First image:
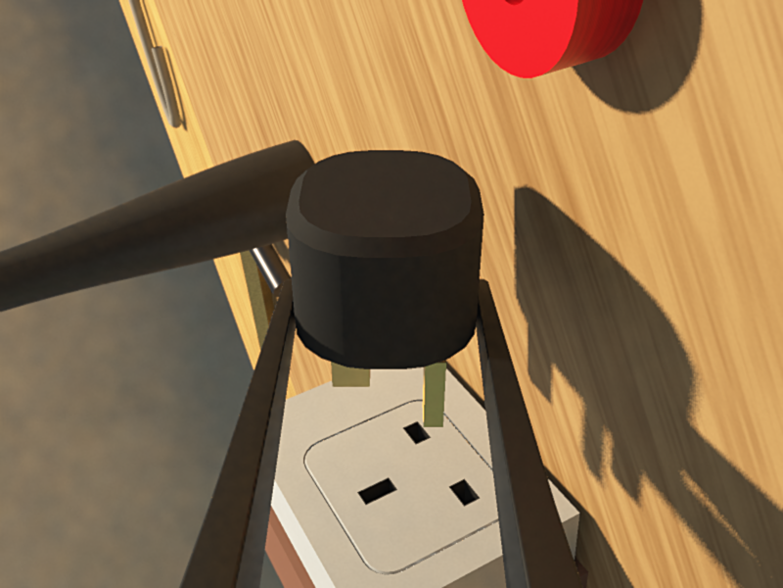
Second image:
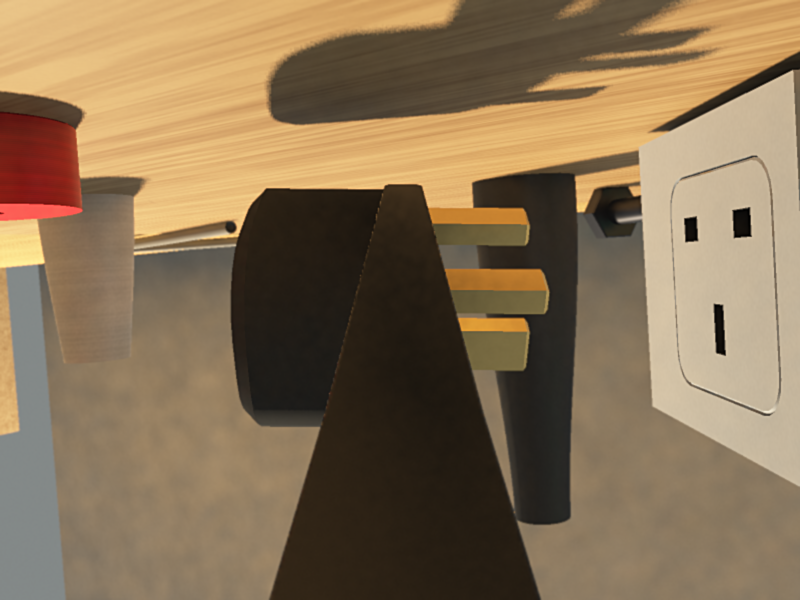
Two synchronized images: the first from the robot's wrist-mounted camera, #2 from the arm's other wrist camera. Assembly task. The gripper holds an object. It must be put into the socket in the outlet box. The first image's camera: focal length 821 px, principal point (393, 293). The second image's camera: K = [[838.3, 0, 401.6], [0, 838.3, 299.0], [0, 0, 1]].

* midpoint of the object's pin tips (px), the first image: (386, 382)
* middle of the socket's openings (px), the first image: (405, 477)
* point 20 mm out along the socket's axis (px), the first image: (400, 418)
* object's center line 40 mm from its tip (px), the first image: (385, 220)
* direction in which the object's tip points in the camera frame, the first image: [0.00, 0.82, 0.58]
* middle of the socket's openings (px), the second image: (717, 284)
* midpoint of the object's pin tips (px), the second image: (530, 307)
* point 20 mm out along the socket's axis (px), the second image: (596, 292)
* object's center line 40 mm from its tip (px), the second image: (290, 305)
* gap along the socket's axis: 31 mm
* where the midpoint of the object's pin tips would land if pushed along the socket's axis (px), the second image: (714, 295)
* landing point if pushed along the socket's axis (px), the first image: (395, 477)
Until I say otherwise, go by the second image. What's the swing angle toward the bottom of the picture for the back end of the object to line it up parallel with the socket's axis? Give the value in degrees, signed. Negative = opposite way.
4
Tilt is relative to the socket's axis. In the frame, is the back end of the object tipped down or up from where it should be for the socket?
up
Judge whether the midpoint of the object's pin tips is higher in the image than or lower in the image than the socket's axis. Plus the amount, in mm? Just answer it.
lower, 2 mm
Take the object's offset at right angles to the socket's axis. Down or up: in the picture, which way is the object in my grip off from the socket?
down
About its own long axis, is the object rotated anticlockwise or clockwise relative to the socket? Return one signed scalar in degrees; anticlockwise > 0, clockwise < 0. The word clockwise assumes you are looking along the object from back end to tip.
-29
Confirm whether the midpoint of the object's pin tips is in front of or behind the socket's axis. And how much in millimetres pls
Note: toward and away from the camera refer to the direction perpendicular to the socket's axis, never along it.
behind, 2 mm
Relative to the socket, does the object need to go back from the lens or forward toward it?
Forward toward the lens, 2 mm.
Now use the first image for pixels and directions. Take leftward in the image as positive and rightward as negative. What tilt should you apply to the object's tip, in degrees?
-4°
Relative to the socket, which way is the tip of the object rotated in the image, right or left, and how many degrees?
Left, 4 degrees
